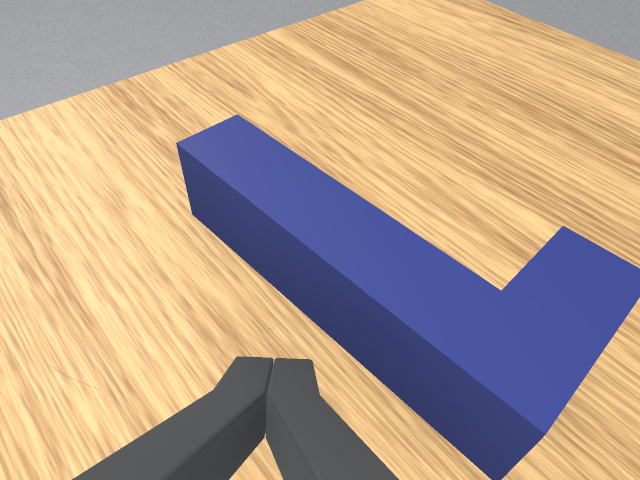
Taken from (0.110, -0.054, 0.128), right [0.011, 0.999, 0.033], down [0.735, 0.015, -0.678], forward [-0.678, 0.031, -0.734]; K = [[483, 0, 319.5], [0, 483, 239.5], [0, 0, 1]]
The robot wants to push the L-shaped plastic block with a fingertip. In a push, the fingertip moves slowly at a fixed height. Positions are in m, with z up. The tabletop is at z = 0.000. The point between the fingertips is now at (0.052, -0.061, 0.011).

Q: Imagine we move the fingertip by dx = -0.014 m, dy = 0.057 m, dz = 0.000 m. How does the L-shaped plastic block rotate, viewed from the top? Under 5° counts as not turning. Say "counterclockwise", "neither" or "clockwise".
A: counterclockwise

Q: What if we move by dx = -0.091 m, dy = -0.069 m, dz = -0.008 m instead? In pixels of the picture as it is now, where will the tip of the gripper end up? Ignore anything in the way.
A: (112, 174)
